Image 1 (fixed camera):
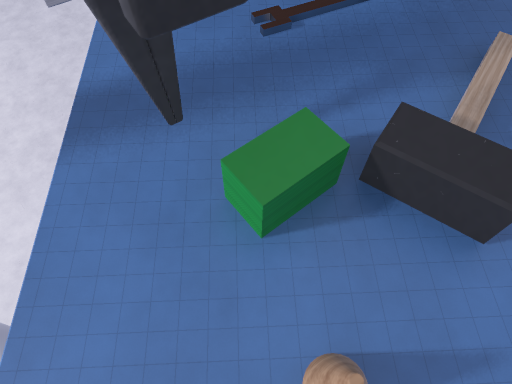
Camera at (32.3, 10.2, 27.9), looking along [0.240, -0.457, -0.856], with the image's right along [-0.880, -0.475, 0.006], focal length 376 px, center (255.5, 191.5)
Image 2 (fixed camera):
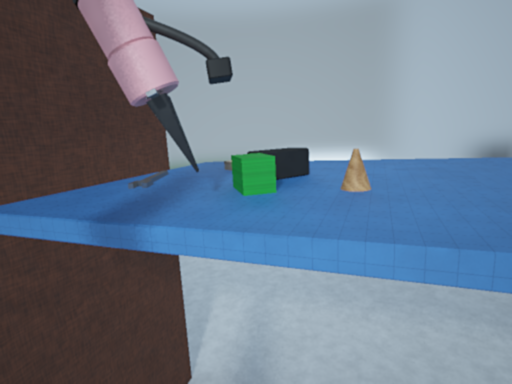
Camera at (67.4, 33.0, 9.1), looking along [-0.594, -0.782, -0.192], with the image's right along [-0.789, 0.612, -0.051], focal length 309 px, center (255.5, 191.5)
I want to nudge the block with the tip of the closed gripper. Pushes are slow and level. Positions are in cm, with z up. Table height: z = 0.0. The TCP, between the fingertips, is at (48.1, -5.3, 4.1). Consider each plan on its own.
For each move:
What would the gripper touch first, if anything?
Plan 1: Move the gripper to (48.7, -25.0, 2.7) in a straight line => Nothing
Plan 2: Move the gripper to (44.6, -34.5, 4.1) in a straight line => Nothing
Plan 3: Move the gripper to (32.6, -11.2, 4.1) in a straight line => The block
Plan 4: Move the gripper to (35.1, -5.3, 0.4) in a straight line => The block
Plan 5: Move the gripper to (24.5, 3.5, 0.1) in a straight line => The block
